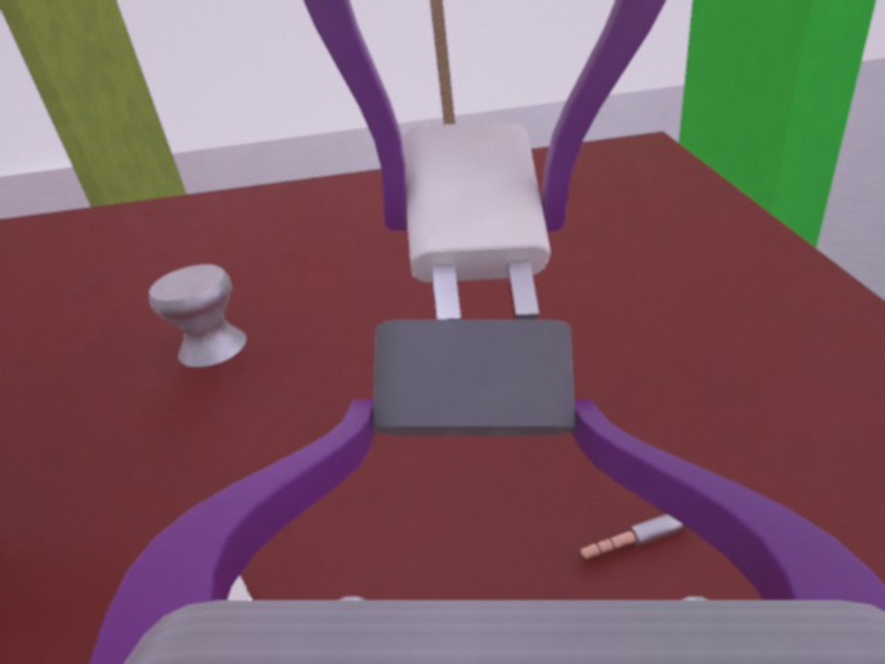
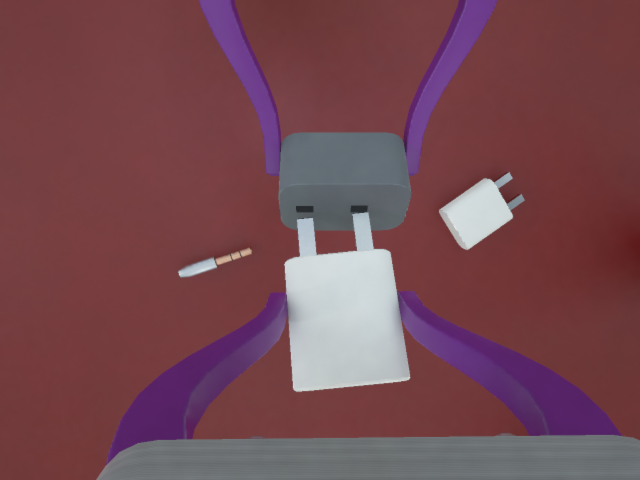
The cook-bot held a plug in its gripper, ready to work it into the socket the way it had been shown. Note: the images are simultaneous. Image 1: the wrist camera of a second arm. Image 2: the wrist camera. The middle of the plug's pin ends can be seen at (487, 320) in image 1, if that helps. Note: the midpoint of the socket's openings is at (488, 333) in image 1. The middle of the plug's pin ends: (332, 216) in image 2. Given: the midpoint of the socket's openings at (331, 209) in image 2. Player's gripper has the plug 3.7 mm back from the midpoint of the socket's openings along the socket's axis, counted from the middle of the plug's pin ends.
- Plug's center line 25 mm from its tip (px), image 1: (477, 245)
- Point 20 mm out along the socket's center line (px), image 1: (487, 265)
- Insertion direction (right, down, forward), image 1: [0.00, 0.97, -0.24]
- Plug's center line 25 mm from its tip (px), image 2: (339, 276)
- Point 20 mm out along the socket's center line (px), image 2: (333, 251)
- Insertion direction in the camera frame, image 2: [-0.01, -0.85, 0.53]
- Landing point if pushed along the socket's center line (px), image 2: (332, 209)
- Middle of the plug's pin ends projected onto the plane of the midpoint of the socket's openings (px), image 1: (488, 333)

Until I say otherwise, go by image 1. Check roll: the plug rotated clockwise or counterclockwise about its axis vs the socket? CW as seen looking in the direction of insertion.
Counterclockwise

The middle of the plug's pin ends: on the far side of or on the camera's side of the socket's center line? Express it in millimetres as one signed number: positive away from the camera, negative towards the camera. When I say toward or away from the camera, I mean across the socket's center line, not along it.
0.0

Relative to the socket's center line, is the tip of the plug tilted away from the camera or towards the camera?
Towards

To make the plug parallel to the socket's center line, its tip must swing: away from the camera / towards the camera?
Away

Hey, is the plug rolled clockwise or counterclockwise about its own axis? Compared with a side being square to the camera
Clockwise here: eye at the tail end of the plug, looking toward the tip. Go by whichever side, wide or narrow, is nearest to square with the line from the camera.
Counterclockwise

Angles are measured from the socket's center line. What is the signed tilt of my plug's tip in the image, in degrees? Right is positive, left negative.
5.9°
